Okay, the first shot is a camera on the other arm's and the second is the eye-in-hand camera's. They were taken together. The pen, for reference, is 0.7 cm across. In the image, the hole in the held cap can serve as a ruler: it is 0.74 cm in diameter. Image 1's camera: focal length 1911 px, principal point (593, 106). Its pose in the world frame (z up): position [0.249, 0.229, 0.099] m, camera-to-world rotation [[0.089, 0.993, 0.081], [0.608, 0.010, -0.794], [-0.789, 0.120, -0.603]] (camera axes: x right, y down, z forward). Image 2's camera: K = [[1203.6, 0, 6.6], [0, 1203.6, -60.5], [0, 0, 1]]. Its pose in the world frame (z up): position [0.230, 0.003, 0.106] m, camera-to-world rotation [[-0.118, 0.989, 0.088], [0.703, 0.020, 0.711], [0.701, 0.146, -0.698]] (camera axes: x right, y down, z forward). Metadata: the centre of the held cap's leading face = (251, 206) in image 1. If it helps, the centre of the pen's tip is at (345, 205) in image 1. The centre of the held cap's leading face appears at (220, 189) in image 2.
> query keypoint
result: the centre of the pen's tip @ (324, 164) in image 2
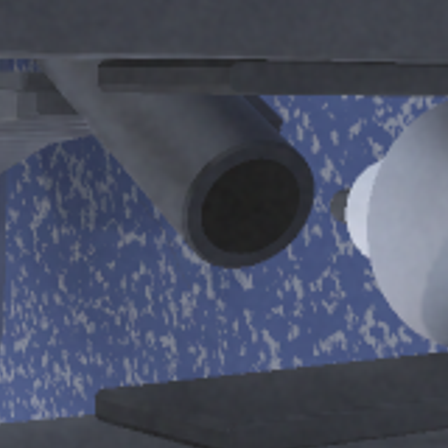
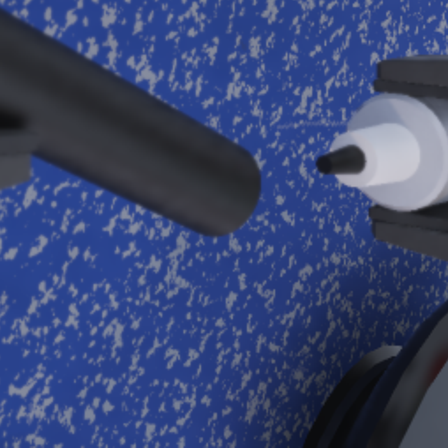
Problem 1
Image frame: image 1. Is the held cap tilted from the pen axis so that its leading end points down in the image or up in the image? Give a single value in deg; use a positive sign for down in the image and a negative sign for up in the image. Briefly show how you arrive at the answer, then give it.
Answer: Leading end at (251, 206)
10 mm back along its center line: (196, 147)
If it were straight, that would be at (193, 199)
The difference has a component of 51.9 px up in the image
At about 13.54 px/mm, that's 51.9 / 13.54 = 3.8 mm
Its rear end leans asin(3.8 / 10) = 22° that way, so its leading end points down in the image
Final answer: 22
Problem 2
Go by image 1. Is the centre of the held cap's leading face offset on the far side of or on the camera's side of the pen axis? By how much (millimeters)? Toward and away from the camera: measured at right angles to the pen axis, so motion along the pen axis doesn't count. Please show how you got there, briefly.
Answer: Image 1: leading end at (251, 206), pen at (345, 205)
Image 2: leading end at (220, 189), pen at (324, 164)
Let g be the gap along the axis, d the offset away from image 1's camera, and s the offset downward in image 1
s ≈ 0.9 mm
In image 1 it looks 6.5 mm out along the axis: 0.47 g - 0.88 d + 0.01 s = 6.5
In image 2 it looks 10.8 mm out along the axis: 0.55 g + 0.83 d + 0.14 s = 10.8
Solving: g = 16.9 mm, d = 1.7 mm
Final answer: Far side, 1.7 mm
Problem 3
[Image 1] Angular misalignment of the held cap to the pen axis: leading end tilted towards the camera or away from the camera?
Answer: Away
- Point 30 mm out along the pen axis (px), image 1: (156, 182)
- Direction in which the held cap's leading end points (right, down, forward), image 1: [0.54, 0.40, -0.74]
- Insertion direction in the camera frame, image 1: [0.58, 0.01, -0.82]
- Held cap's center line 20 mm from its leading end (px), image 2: (104, 129)
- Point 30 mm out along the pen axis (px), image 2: (151, 196)
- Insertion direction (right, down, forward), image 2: [0.73, 0.03, 0.68]
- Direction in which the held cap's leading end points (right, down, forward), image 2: [0.65, 0.41, 0.64]
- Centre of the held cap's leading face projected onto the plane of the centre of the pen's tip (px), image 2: (311, 172)
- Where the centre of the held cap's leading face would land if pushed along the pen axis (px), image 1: (367, 222)
